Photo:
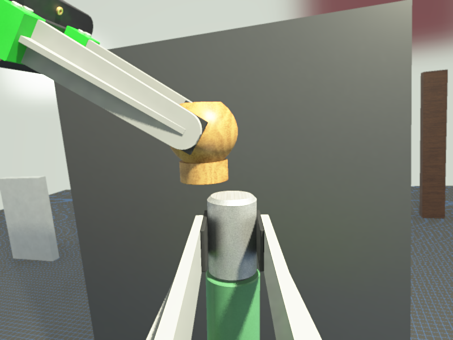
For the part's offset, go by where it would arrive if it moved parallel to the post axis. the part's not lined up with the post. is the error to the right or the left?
to the left
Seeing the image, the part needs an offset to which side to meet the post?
The right
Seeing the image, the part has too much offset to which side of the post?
The left
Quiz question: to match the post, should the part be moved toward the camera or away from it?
Toward it
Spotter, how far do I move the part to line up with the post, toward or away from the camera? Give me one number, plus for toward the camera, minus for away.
+40.5 mm
